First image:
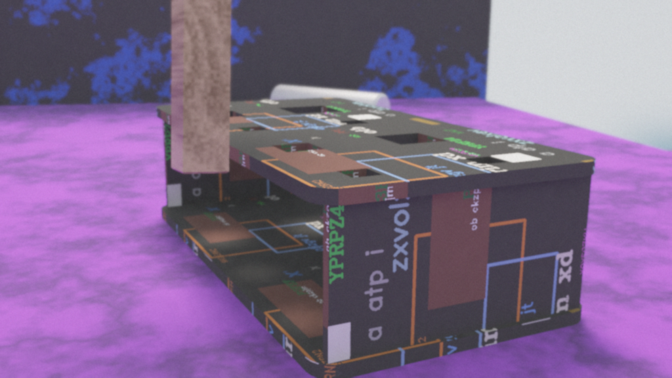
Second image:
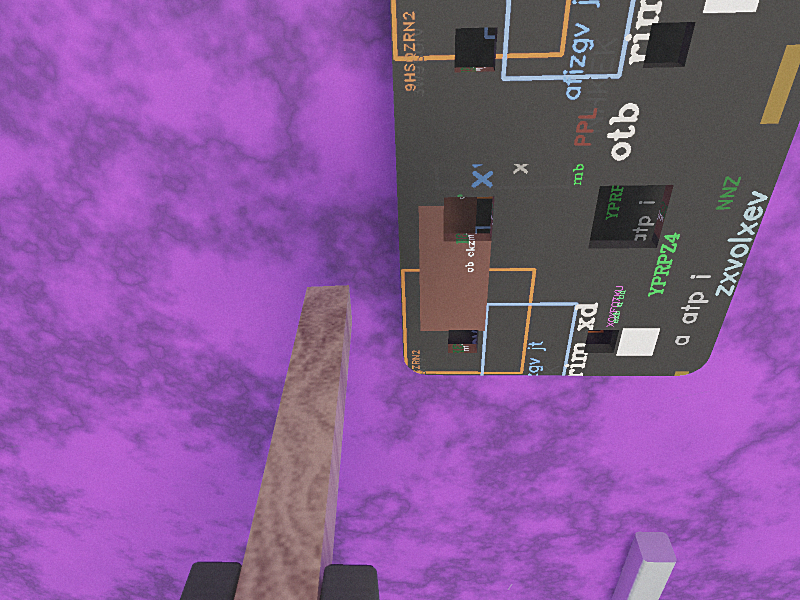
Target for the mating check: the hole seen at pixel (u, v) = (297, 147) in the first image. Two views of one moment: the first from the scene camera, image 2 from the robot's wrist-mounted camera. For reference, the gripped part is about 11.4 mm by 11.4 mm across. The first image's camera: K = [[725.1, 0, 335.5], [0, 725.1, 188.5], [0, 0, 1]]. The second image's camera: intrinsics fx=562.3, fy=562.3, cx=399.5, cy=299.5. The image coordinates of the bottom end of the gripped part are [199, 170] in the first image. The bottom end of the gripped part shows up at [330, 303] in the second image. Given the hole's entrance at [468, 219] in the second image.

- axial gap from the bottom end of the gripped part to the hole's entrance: 1.0 mm
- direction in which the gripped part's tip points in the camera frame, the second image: [-0.03, -0.51, 0.86]

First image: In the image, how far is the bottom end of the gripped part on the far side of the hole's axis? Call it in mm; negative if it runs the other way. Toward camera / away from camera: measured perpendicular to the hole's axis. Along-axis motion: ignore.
-36.0

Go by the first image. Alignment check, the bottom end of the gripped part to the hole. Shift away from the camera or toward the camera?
away

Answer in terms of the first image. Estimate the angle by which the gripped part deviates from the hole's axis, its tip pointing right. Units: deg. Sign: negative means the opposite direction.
-2

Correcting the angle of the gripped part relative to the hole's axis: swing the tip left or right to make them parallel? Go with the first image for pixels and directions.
right
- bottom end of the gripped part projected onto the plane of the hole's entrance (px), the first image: [199, 174]
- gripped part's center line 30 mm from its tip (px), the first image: [200, 47]

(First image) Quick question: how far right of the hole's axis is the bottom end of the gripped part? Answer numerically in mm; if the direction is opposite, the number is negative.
-26.6
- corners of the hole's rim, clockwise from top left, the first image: [271, 145], [308, 142], [325, 149], [286, 152]
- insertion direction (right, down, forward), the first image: [-0.01, 0.97, 0.23]

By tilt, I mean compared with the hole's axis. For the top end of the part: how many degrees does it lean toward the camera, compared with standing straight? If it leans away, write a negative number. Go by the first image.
-6°

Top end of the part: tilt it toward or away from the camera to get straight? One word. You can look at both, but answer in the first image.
toward
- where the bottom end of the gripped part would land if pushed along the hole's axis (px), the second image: [330, 301]
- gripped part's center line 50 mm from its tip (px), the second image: [310, 431]
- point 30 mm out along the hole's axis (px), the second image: [476, 287]
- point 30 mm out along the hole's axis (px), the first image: [297, 45]

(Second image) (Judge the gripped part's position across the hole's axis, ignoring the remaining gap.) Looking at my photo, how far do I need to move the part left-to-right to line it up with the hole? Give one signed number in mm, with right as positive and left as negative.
+34.3 mm

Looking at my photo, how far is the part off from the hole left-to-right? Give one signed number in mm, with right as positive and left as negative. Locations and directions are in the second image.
-34.3 mm
